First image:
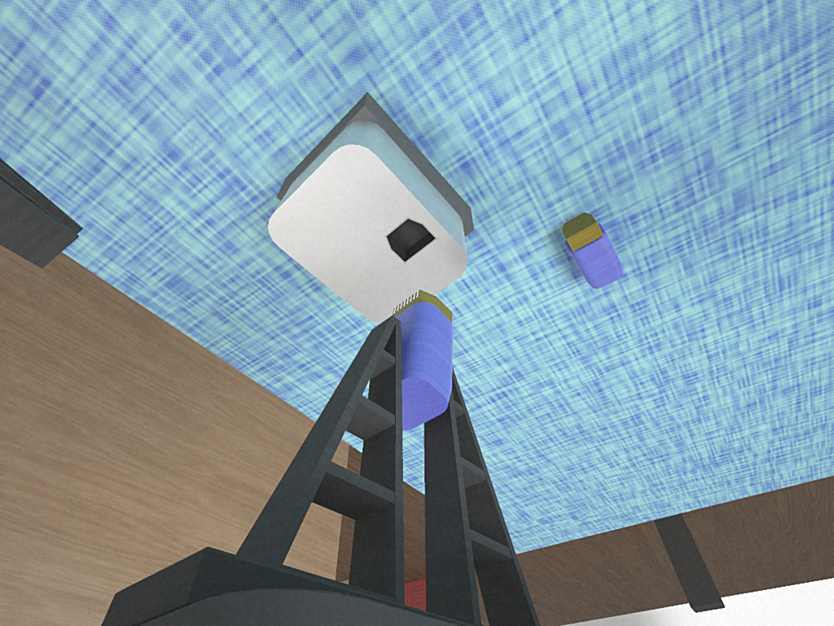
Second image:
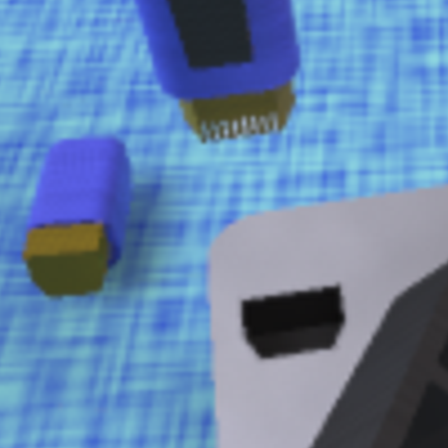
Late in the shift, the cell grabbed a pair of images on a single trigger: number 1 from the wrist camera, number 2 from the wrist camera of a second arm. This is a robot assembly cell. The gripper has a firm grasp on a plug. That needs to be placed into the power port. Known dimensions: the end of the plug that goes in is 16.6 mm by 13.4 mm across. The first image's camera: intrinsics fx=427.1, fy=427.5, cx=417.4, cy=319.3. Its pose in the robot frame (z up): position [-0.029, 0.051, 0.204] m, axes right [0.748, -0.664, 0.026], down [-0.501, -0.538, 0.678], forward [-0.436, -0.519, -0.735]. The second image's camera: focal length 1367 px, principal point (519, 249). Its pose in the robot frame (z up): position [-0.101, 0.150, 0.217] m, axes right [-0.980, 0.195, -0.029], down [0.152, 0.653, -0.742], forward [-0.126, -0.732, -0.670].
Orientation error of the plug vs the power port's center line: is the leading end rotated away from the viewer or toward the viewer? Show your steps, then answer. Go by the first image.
If it were straight, the plug would be seen about 39° from end-on
It's seen about 35° from end-on
Its back end leans 39 - 35 = 4° toward the viewer, so its leading end points away from the viewer
=> away
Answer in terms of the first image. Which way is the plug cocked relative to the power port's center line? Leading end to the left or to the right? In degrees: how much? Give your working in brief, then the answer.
Leading end at (420, 311)
30 mm back along its center line: (412, 373)
If it were straight, that would be at (418, 378)
The difference has a component of 6.3 px to the left
At about 3.59 px/mm, that's 6.3 / 3.59 = 1.8 mm
Its back end leans asin(1.8 / 30) = 3° that way, so its leading end points to the right
=> 3 deg right
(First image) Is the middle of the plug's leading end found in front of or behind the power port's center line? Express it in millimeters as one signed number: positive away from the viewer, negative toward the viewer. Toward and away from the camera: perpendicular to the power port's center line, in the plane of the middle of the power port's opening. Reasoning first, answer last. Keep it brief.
The first image: leading end at (420, 311), power port at (408, 239)
The second image: leading end at (239, 106), power port at (294, 322)
Let g be the gap along the axis, d the offset away from the first image's camera, and s the offset to the right in the first image
s ≈ 5.6 mm
In the first image it looks 23.4 mm out along the axis: 0.49 g + 0.87 d - 0.03 s = 23.4
In the second image it looks -1.4 mm across the axis (right is positive): 0.75 d - 0.67 s = -1.4
Solving: g = 42.5 mm, d = 3.1 mm
=> +3.1
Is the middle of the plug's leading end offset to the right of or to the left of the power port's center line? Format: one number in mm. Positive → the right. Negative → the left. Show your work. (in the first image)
Leading end at (420, 311), power port at (408, 239)
Gap along the axis ≈ 43.1 mm
Pushed straight in, it lands at (422, 246)
Its miss has a component of 13.7 px to the right
Scale that way ≈ 2.44 px/mm
Offset = 13.7 / 2.44 = 5.6 mm
=> +5.6
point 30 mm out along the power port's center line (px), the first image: (405, 281)
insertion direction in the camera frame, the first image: [0.02, -0.64, 0.77]
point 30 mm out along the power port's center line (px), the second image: (267, 195)
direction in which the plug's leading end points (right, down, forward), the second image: [0.00, 0.63, 0.78]
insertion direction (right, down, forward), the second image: [0.02, 0.69, 0.72]
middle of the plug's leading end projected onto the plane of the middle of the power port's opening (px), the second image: (280, 298)
